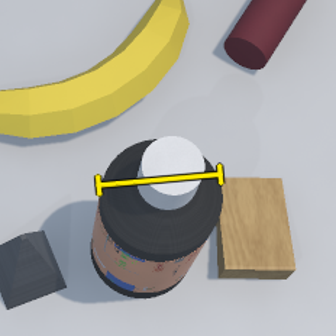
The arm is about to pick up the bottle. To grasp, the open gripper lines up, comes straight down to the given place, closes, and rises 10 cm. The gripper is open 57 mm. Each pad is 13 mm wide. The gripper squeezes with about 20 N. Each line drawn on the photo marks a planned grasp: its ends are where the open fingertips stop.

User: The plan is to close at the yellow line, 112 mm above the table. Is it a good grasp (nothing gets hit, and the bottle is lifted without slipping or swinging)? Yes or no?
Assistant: Yes
